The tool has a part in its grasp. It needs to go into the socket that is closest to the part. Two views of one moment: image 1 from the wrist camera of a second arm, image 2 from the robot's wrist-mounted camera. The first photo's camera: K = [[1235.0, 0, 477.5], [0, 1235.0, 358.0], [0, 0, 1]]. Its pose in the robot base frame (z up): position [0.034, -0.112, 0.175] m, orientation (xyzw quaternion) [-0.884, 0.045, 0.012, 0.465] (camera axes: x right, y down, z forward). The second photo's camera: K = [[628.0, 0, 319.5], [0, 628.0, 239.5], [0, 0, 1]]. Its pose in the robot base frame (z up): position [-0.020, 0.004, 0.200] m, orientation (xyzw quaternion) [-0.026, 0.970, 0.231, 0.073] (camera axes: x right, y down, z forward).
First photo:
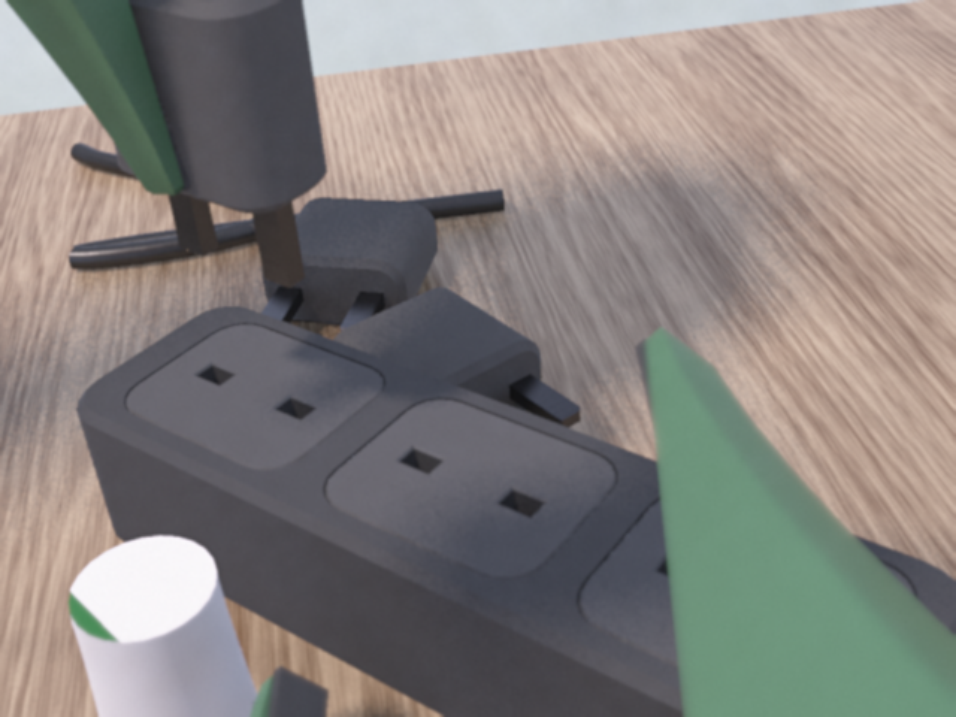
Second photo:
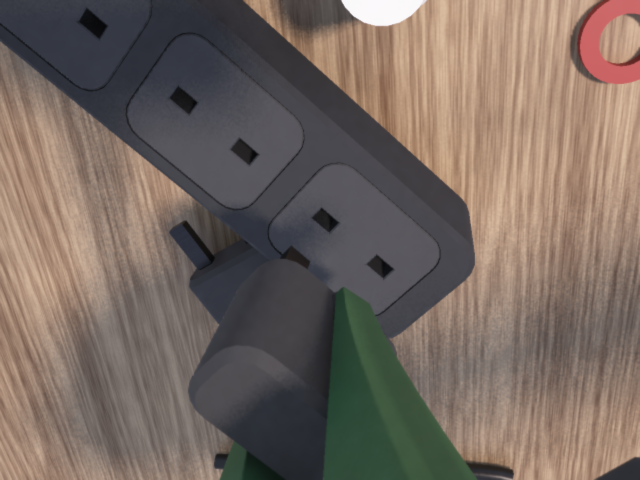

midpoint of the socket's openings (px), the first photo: (254, 390)
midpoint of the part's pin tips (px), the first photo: (241, 264)
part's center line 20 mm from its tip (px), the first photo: (221, 164)
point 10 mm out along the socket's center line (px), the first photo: (246, 348)
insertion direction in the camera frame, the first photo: [0.06, 0.82, 0.57]
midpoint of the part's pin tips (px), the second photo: (328, 285)
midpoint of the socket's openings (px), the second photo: (352, 244)
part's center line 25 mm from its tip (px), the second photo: (312, 343)
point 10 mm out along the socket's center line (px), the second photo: (349, 260)
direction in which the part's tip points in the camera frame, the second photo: [0.15, -0.45, 0.88]
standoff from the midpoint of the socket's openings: 30.7 mm
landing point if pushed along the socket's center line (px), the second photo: (343, 232)
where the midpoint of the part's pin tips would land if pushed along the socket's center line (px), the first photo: (268, 400)
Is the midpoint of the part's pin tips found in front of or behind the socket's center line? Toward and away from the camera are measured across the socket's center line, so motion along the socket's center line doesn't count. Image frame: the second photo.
in front
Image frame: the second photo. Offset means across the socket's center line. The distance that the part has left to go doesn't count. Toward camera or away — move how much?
3.2 mm away from the camera.
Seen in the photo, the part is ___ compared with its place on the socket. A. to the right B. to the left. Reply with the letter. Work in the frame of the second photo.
B
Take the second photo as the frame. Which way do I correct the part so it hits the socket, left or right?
right
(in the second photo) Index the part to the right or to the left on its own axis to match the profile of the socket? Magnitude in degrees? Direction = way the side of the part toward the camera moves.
left, 1 deg
